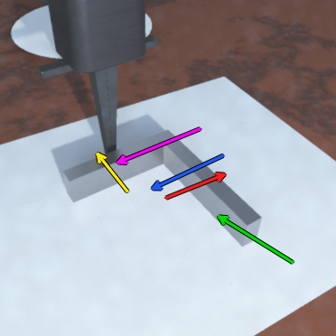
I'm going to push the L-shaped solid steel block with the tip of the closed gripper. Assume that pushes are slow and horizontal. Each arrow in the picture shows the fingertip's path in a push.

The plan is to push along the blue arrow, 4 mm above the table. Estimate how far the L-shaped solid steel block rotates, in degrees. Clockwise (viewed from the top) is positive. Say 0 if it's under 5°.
0
